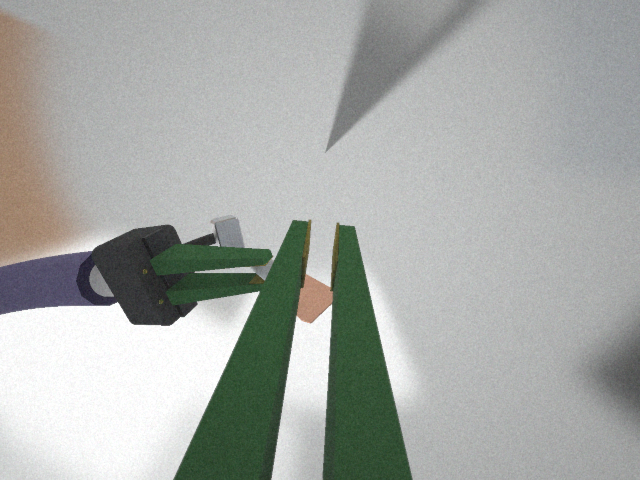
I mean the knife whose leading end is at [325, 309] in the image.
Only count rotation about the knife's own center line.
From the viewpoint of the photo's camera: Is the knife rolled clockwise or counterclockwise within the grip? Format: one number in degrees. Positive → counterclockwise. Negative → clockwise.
16
